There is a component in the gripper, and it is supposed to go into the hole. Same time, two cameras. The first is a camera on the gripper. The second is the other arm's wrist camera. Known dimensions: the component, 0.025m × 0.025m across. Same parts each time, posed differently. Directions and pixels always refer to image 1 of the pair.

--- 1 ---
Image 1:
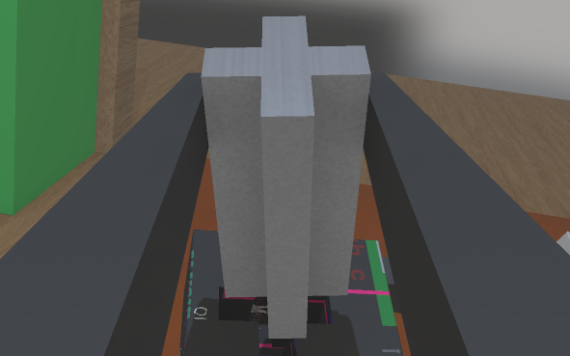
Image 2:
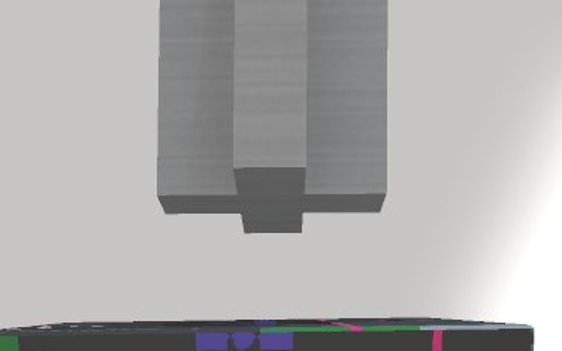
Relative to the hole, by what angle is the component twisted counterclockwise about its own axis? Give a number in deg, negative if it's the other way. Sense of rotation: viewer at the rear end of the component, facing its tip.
-3
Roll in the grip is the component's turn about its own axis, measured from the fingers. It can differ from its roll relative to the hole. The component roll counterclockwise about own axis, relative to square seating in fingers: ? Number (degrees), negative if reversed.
1
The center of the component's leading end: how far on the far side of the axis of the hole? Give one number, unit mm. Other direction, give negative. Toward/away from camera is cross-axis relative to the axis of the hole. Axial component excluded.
-1.9
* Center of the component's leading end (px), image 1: [286, 280]
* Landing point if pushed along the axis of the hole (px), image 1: [275, 313]

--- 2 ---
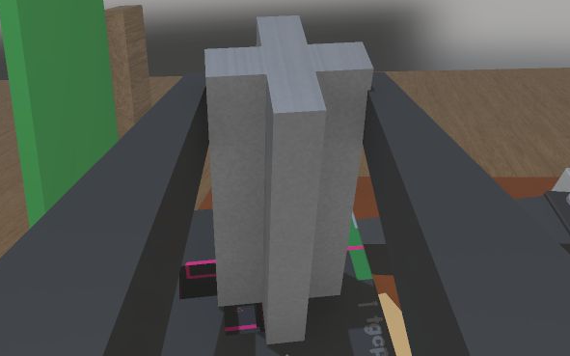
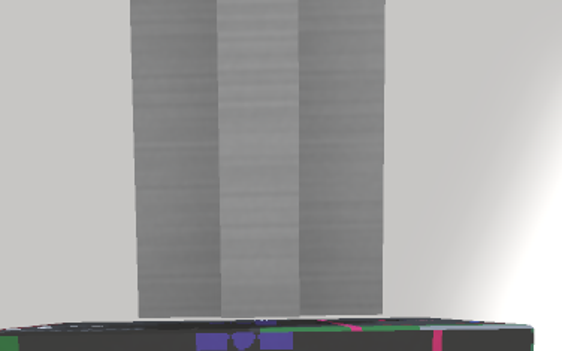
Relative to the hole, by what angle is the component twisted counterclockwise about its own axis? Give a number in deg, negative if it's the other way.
-1
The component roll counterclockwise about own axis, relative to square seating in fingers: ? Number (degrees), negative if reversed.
7
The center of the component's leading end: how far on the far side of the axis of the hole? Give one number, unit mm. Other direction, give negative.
-2.6
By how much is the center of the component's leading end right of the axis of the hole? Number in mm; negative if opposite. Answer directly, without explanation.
7.8
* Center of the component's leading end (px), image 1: [277, 284]
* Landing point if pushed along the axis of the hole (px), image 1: [277, 287]
